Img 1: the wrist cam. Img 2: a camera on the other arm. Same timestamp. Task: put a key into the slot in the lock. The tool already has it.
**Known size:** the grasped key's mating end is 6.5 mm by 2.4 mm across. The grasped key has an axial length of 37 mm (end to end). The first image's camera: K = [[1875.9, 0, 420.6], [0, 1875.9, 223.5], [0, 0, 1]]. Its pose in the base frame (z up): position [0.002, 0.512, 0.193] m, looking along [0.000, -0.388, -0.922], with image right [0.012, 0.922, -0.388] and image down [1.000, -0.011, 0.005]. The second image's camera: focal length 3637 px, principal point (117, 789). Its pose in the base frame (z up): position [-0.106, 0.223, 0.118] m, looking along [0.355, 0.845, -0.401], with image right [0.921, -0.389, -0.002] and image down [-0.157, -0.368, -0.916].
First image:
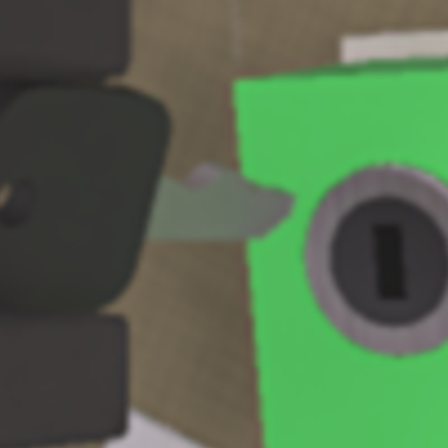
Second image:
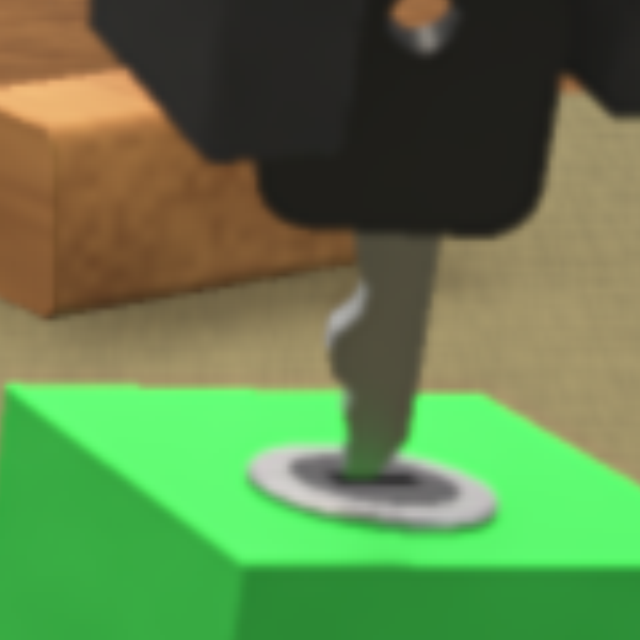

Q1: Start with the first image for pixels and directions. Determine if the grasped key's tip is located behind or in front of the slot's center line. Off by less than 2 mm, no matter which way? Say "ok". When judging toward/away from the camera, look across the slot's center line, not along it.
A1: Behind
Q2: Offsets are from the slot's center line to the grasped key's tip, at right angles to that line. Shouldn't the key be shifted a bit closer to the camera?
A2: Yes
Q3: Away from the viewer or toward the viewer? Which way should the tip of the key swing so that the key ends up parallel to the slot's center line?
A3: Away
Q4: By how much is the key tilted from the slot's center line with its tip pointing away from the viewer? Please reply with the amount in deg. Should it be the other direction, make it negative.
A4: -11
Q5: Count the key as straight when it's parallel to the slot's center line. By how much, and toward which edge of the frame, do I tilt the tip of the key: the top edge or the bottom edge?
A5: 12° toward the top edge
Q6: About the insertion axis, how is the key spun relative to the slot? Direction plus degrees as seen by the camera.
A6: CW 20°
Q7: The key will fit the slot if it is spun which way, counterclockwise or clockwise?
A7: counterclockwise
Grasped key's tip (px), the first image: (284, 200)
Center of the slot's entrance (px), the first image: (389, 262)
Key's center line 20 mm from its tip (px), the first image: (129, 198)
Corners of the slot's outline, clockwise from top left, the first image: (372, 224), (401, 224), (407, 299), (378, 299)
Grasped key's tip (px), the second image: (356, 468)
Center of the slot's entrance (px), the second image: (374, 480)
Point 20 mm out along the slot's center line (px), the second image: (419, 203)
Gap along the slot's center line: 3.4 mm
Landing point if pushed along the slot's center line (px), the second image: (348, 516)
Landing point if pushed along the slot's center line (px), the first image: (301, 195)
